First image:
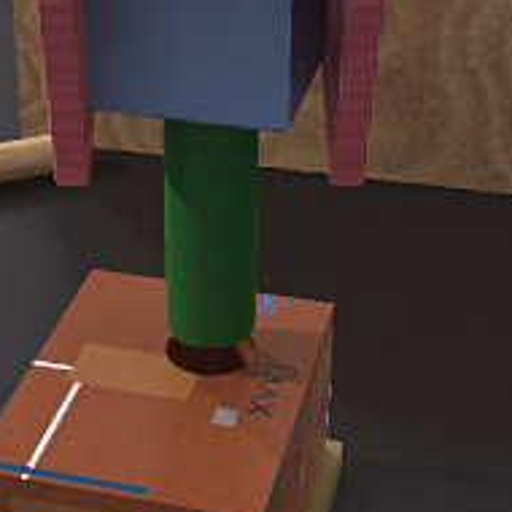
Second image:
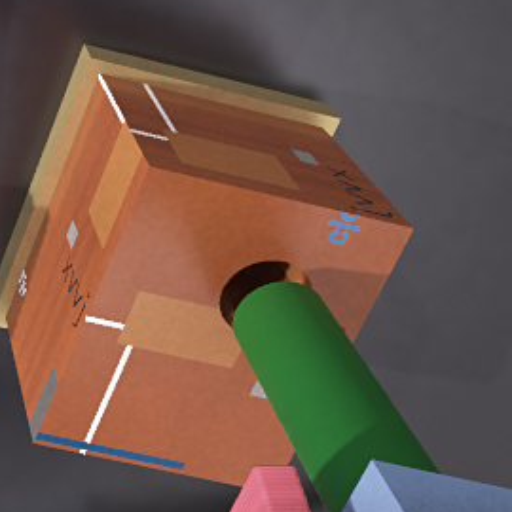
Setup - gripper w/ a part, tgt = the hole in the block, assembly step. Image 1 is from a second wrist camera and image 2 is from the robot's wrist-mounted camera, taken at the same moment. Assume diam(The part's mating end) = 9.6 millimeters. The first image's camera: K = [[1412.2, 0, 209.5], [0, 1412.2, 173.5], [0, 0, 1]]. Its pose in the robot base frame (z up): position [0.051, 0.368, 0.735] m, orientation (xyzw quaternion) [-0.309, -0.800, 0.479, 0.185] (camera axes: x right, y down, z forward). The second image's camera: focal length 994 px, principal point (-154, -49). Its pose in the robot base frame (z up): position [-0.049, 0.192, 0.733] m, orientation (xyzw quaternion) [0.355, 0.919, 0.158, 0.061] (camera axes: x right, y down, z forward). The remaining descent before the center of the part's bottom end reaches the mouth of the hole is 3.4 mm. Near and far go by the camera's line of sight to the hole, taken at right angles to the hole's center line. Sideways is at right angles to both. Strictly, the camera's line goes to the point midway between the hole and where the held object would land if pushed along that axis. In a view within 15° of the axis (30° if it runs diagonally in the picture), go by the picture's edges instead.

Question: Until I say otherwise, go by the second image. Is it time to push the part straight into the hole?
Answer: Yes. It's lined up and straight, so push it straight in.
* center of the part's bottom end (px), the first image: (210, 322)
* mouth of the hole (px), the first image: (210, 348)
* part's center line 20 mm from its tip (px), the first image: (210, 158)
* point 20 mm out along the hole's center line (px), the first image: (210, 188)
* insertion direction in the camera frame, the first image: [0.00, 0.88, 0.47]
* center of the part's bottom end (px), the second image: (279, 319)
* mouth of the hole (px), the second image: (266, 299)
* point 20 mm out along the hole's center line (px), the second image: (356, 449)
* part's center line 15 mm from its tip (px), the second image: (347, 434)
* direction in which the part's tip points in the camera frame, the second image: [0.00, -0.34, 0.94]
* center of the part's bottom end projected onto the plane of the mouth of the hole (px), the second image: (266, 298)
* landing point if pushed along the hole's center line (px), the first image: (210, 348)
